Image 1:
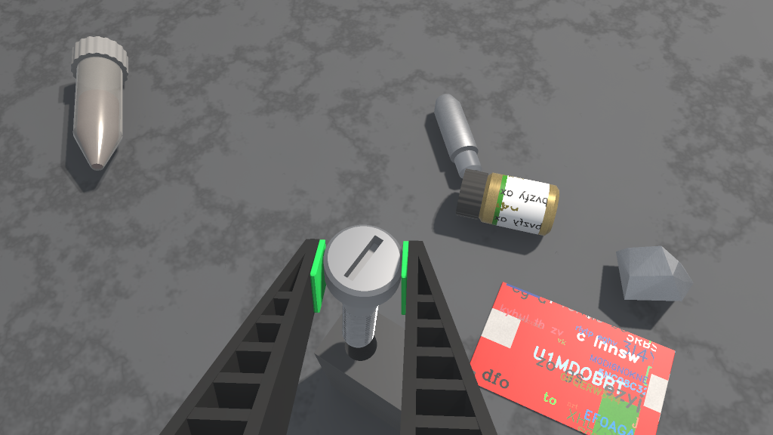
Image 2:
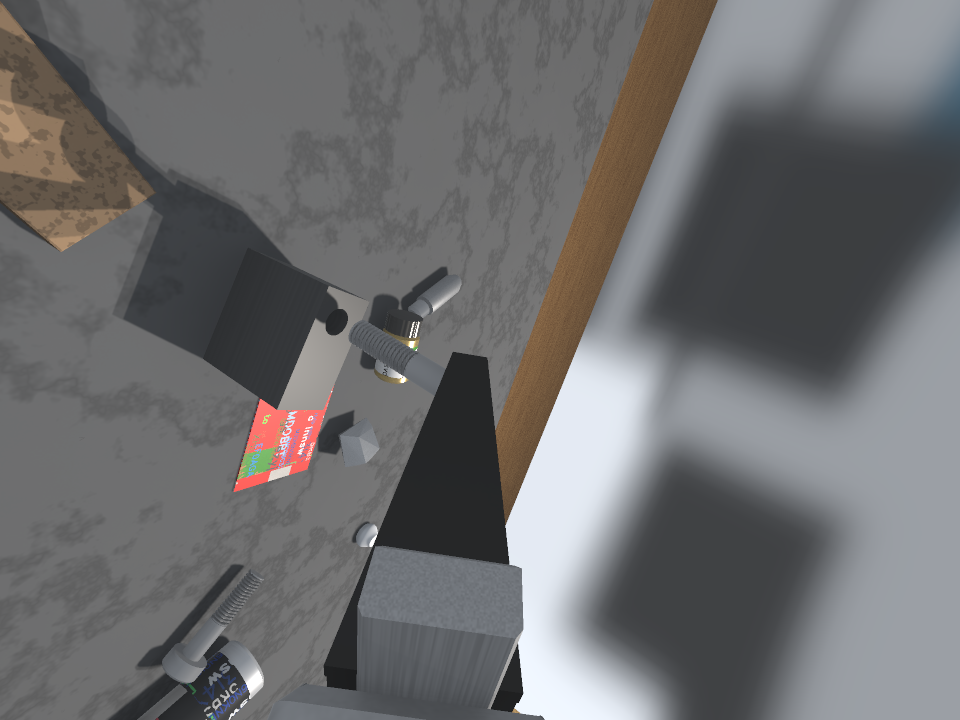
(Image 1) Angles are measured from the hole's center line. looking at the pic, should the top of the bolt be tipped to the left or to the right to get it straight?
left

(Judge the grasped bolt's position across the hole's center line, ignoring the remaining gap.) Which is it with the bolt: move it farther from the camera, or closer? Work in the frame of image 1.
Move it closer to the camera, 1 mm.
